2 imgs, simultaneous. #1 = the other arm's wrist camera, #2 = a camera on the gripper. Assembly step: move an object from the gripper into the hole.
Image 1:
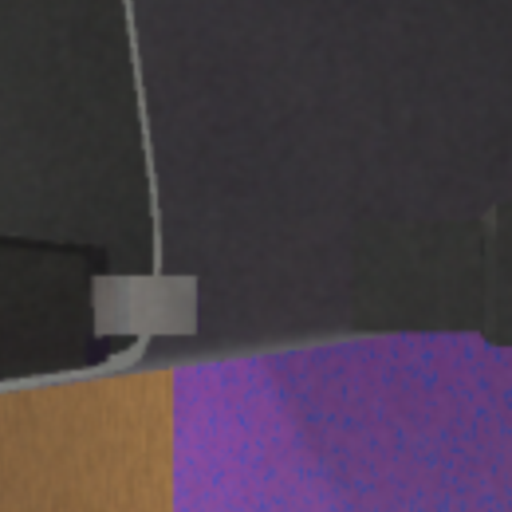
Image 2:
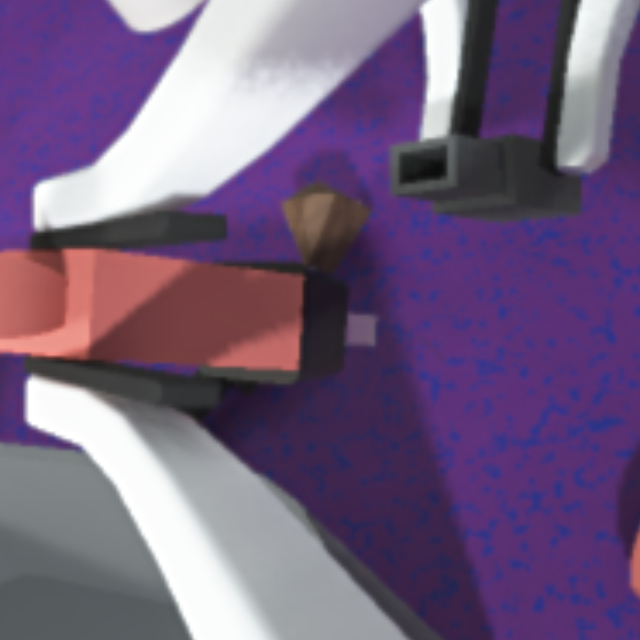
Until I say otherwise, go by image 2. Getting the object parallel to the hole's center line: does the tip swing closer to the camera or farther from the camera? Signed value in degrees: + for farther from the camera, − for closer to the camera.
0.4

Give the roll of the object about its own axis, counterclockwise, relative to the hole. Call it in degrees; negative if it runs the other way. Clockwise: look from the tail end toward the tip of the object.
-3.3

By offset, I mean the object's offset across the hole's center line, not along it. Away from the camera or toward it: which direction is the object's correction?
Away from the camera.

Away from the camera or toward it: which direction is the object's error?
Toward the camera.

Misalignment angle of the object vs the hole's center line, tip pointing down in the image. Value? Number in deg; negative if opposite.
2.1

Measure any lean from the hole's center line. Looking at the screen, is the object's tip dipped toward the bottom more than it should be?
Yes

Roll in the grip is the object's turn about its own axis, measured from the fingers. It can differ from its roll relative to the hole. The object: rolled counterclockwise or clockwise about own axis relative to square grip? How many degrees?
0.0°
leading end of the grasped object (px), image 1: [198, 304]
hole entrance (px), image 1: [354, 279]
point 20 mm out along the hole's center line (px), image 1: [145, 281]
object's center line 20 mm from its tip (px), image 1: [20, 306]
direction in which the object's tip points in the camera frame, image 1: [0.99, -0.01, 0.13]
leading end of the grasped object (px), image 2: [354, 329]
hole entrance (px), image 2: [422, 165]
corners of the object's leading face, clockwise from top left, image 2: [334, 314], [377, 316], [375, 345], [332, 342]
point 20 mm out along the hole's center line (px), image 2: [340, 150]
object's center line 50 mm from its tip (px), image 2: [75, 305]
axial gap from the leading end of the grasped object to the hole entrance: 19.4 mm
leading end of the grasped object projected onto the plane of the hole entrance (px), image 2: [434, 331]
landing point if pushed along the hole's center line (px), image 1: [365, 302]

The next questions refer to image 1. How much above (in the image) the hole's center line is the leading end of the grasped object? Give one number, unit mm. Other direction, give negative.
-2.5

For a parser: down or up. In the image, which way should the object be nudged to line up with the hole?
up
